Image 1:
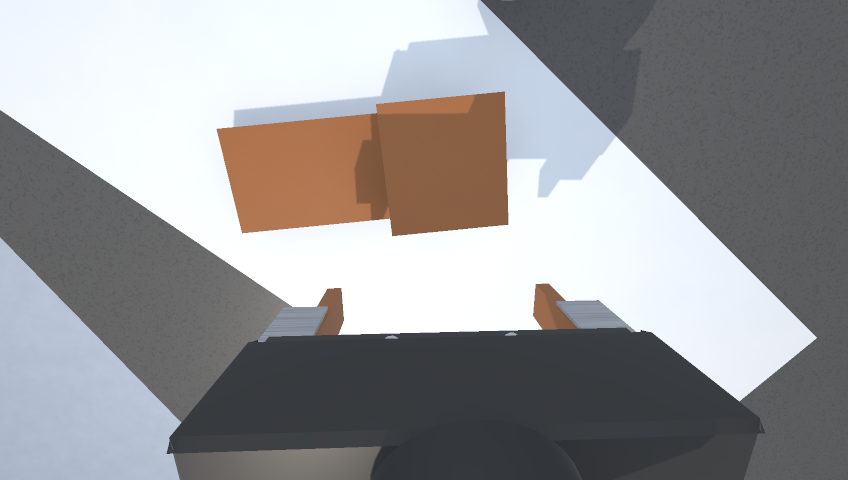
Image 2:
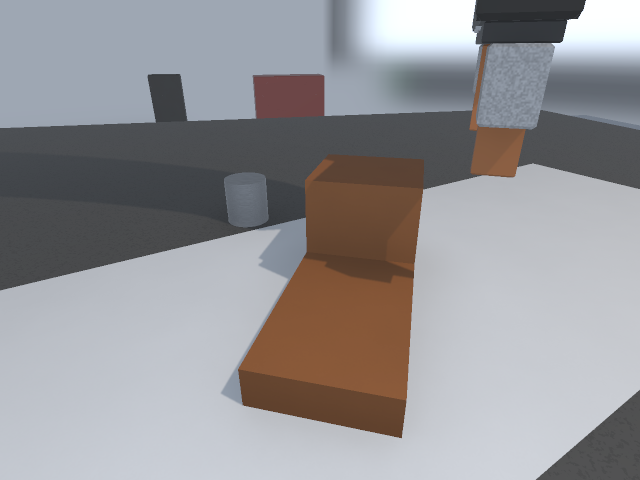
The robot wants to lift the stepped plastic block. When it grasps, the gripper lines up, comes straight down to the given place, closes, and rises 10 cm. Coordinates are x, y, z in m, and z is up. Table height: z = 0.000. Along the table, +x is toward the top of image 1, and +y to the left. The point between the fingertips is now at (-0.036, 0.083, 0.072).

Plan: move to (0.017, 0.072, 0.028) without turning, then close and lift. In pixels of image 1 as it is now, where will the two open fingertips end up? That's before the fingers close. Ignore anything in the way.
(376, 168) and (536, 166)

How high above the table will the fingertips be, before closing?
0.028 m

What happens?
It's held firmly, and lifts cleanly.
